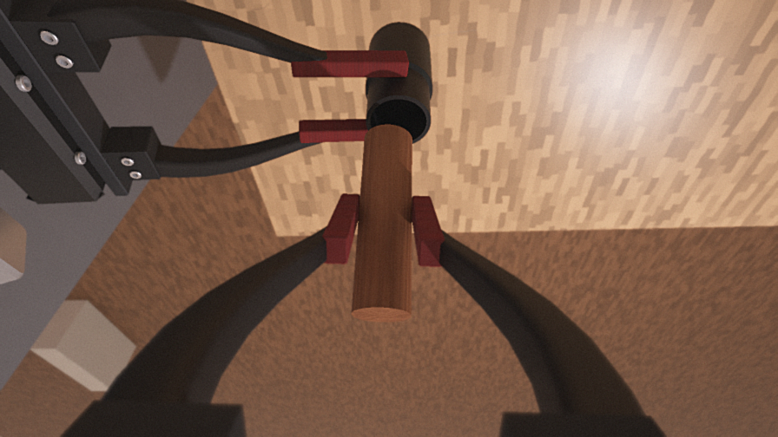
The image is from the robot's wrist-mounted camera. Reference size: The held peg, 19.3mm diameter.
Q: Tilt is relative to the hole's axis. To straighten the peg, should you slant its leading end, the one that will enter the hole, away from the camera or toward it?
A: away
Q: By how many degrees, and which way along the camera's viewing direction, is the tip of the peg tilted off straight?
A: 9° toward the camera
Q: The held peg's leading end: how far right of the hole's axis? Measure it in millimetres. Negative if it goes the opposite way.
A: -3.9
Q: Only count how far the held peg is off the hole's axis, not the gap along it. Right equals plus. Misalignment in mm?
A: -3.9 mm
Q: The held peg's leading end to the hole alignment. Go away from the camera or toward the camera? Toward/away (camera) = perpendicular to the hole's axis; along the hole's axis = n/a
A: Toward
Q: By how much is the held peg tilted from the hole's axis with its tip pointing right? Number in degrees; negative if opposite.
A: 0
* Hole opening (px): [398, 122]
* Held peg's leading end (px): [388, 140]
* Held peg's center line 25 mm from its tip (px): [386, 194]
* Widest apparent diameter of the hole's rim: 56 px
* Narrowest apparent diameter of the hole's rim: 44 px
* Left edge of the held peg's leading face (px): [364, 139]
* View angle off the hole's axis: 40°
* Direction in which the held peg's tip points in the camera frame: [0.03, -0.89, 0.46]
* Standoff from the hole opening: 6.4 mm
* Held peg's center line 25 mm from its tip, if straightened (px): [386, 188]
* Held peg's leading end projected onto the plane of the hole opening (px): [388, 129]
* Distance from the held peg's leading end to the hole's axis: 5.5 mm
